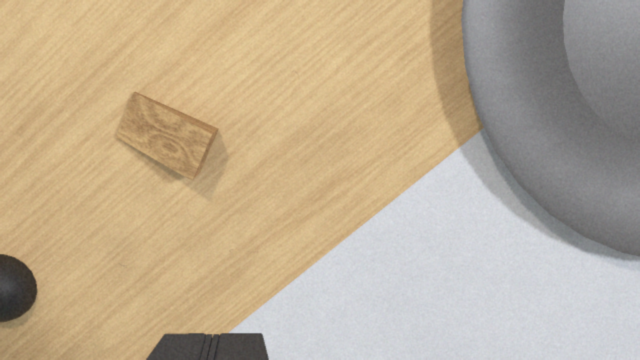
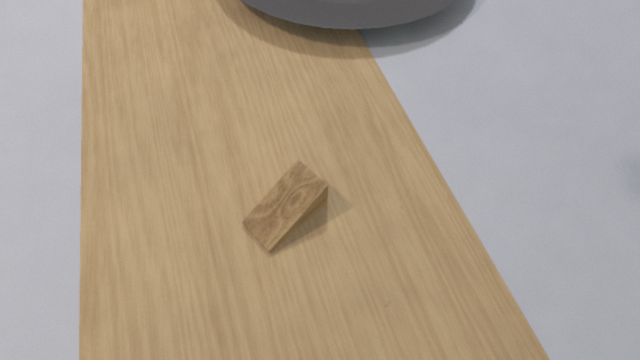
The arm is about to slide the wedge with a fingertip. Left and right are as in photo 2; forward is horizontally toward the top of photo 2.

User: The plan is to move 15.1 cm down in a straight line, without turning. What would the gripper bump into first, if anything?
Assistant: Nothing
